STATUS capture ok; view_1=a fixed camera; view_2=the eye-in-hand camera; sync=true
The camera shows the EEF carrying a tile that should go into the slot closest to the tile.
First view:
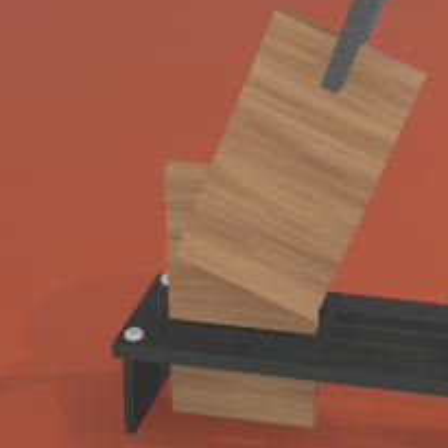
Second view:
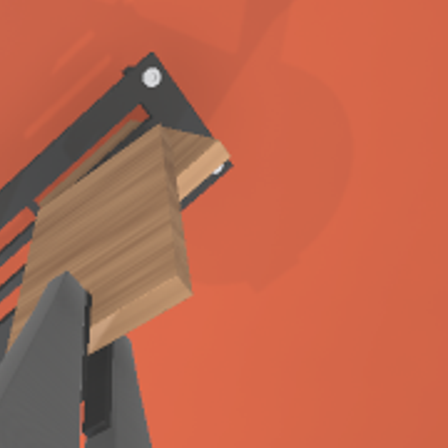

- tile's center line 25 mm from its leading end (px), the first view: x=274, y=218
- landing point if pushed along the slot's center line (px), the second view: x=89, y=168
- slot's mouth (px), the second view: x=93, y=158
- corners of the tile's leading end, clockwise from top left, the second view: x=38, y=210, x=159, y=123, x=170, y=138, x=49, y=223
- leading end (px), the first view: x=245, y=284
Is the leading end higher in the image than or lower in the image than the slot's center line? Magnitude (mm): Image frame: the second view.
lower, 3.3 mm
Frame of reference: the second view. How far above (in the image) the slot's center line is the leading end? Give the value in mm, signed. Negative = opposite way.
-3.3
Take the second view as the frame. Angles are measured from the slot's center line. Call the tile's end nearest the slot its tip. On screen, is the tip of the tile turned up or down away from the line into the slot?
up
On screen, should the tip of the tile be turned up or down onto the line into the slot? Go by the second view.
down
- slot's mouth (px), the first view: x=235, y=336
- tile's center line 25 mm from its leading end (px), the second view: x=99, y=211
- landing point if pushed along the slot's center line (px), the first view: x=246, y=334
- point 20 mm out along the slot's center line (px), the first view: x=234, y=279
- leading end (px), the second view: x=101, y=175
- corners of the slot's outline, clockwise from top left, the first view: x=165, y=322, x=312, y=339, x=308, y=350, x=159, y=332
